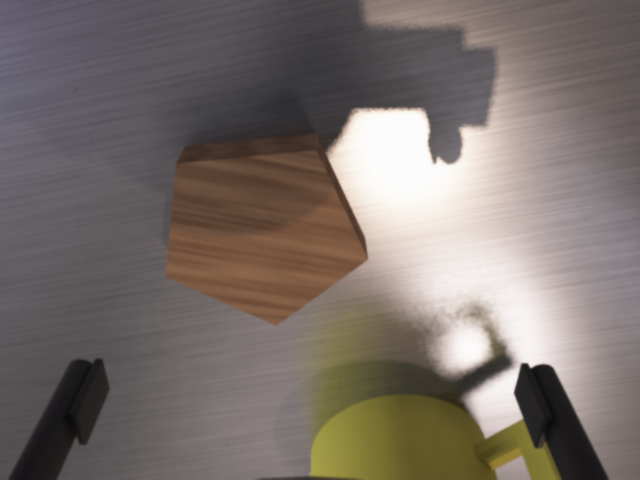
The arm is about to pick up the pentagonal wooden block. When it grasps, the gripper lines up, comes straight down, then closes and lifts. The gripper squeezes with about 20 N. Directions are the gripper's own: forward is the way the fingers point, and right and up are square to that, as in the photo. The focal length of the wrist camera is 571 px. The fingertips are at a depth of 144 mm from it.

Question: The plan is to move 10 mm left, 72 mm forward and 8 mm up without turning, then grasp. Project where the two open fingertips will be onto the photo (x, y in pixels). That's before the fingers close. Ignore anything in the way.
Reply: (139, 209) and (431, 212)

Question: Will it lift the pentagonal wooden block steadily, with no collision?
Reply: Yes

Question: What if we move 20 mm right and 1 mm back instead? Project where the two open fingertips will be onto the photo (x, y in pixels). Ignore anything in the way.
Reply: (187, 375) and (596, 379)

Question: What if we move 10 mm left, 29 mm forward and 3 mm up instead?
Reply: (102, 292) and (455, 296)

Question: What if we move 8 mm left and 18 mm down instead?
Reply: (88, 421) and (473, 424)
